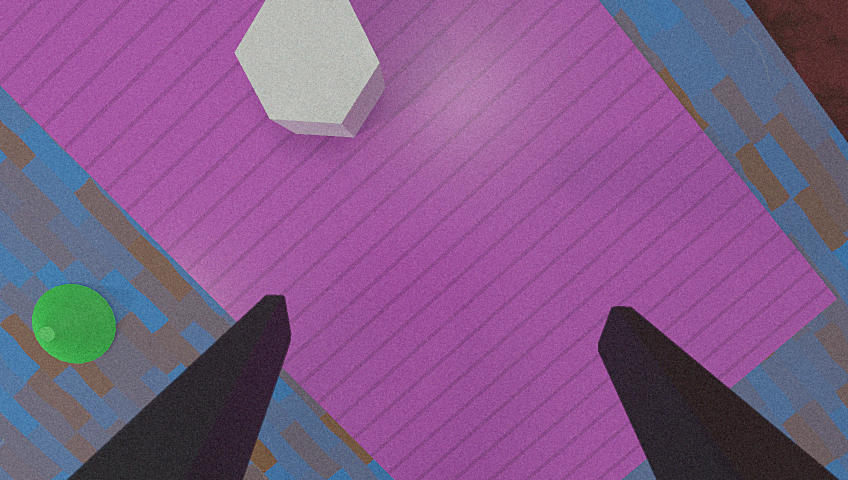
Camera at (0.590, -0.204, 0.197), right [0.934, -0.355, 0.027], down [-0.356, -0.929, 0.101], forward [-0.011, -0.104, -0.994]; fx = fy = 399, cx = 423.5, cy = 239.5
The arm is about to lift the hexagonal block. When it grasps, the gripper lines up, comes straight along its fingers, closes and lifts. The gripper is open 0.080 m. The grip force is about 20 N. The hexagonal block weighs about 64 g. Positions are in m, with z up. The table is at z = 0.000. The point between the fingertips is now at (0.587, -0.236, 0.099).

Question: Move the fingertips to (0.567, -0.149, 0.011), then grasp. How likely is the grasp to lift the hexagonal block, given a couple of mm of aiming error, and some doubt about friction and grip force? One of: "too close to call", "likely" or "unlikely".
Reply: too close to call

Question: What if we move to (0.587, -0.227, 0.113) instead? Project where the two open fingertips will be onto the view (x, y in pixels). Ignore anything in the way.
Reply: (251, 294) and (621, 306)

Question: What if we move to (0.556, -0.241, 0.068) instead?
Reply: (236, 334) and (478, 341)

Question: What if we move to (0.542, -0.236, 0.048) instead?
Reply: (219, 318) and (430, 325)
